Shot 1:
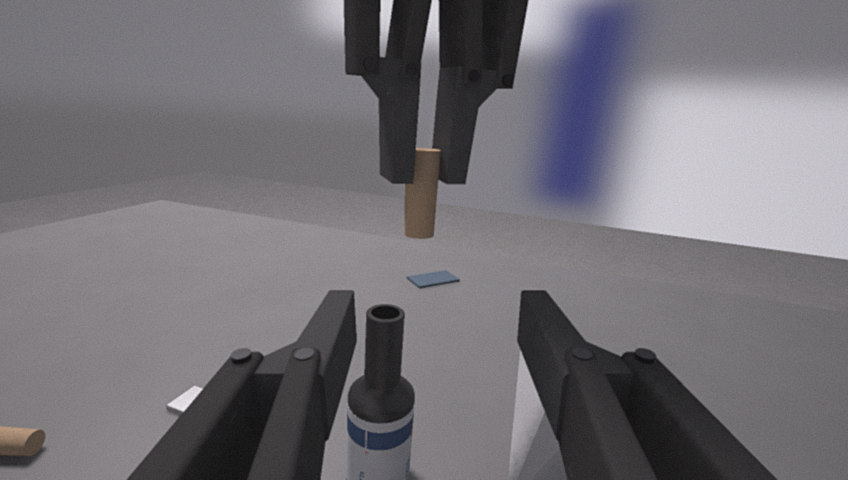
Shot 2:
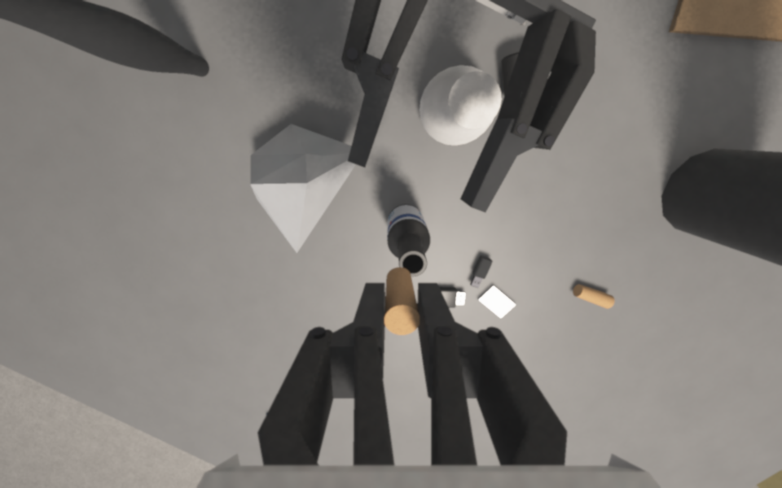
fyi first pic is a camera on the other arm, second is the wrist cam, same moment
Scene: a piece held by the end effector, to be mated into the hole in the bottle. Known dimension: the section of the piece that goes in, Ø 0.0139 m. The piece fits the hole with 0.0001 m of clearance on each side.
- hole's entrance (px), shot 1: (385, 312)
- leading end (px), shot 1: (419, 234)
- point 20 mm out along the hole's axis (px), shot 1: (387, 274)
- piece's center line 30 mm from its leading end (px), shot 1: (422, 165)
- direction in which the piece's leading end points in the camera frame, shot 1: [-0.05, 0.96, 0.28]
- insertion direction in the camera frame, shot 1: [-0.07, 0.95, 0.31]
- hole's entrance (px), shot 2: (413, 264)
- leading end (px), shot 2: (398, 278)
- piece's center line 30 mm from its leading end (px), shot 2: (401, 311)
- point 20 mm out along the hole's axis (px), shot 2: (415, 277)
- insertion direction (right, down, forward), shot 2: [0.00, -0.33, 0.94]
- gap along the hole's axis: 42.1 mm
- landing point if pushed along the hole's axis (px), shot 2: (397, 250)
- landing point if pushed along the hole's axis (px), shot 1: (413, 319)

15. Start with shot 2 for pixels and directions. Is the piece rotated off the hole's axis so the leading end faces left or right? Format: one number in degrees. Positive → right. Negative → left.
0

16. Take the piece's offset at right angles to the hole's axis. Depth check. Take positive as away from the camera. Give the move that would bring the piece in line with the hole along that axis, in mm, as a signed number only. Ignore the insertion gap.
+11.2

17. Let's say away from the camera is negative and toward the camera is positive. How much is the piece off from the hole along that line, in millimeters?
+11.2 mm

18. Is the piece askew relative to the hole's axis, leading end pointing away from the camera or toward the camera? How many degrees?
toward, 2 degrees

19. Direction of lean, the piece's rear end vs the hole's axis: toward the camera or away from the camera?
away

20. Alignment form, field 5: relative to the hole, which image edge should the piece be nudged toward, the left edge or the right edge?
Right edge

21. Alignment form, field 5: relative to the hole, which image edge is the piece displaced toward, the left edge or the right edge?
Left edge
